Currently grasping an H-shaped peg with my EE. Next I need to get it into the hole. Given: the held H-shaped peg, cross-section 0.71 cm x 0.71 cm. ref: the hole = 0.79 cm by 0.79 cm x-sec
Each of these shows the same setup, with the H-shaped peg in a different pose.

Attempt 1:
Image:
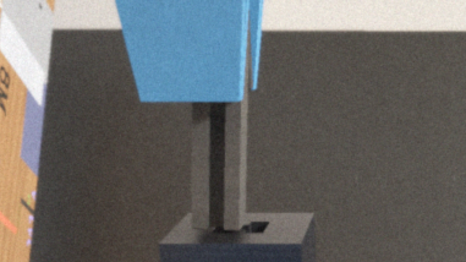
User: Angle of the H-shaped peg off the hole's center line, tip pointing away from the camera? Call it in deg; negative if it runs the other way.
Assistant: -4

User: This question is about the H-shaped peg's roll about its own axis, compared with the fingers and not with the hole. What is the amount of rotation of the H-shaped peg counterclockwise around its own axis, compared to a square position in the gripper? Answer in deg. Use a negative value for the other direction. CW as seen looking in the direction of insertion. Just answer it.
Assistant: 0

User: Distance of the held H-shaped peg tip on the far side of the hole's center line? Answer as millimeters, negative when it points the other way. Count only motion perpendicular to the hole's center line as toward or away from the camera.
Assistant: -1.6

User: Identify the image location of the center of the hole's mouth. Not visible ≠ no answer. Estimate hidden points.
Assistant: (241, 227)

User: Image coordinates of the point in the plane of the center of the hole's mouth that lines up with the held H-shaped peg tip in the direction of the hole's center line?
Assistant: (219, 230)

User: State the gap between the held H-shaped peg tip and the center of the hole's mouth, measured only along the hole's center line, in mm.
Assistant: 0.6

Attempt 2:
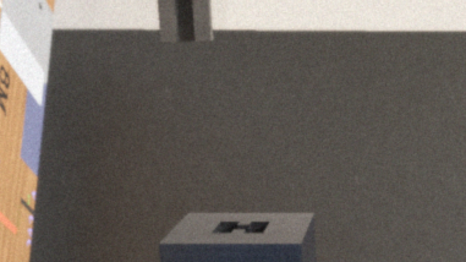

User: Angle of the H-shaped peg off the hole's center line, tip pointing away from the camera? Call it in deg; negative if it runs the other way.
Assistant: 0

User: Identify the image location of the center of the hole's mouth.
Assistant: (241, 227)

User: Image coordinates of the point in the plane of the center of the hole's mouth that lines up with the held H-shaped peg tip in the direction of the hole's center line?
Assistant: (200, 228)

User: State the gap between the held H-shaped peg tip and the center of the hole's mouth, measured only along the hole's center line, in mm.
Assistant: 27.9

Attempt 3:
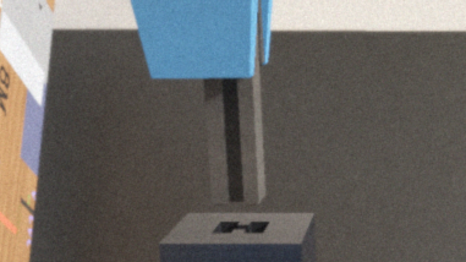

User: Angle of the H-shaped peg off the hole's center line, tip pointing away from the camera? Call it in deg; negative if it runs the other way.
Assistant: 0

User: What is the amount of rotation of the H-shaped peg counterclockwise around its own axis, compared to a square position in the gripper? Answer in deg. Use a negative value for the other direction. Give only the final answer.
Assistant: 0

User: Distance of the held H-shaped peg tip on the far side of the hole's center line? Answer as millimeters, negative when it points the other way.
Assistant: -0.1

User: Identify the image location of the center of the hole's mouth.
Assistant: (241, 227)

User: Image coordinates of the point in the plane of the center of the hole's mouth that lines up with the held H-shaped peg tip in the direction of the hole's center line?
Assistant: (240, 227)

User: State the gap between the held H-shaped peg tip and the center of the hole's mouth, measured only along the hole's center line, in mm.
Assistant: 4.3

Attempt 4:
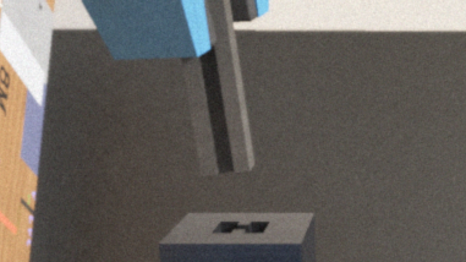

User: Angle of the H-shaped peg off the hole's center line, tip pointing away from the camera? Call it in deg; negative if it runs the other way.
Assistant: -2

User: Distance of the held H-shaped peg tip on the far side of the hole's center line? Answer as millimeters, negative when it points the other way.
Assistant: -3.7

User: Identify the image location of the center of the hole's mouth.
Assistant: (241, 227)

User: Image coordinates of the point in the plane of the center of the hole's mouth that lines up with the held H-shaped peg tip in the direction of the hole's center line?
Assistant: (232, 233)

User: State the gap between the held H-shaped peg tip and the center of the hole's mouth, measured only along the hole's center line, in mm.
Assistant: 9.4
